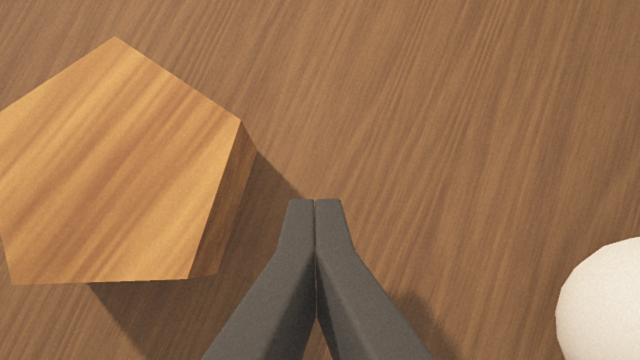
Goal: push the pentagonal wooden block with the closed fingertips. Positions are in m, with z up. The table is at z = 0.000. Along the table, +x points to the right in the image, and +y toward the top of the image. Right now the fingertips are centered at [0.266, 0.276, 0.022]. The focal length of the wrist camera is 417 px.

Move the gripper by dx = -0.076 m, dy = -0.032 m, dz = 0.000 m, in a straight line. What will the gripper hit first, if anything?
The pentagonal wooden block
